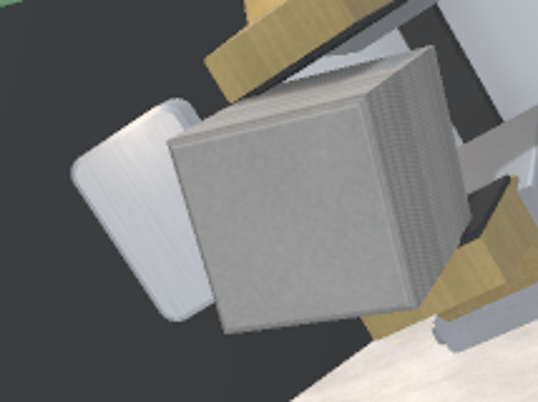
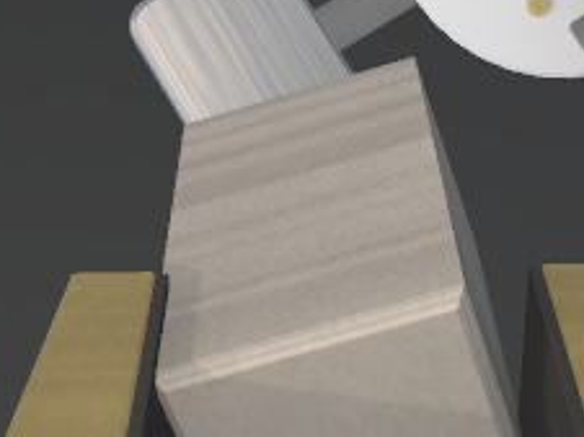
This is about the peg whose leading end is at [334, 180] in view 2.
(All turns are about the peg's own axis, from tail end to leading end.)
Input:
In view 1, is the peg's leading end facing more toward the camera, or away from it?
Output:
toward
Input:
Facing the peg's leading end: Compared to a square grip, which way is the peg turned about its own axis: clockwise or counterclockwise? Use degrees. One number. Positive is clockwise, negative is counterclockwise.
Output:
17
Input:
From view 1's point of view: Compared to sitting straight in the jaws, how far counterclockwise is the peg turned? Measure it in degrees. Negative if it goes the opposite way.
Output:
-17
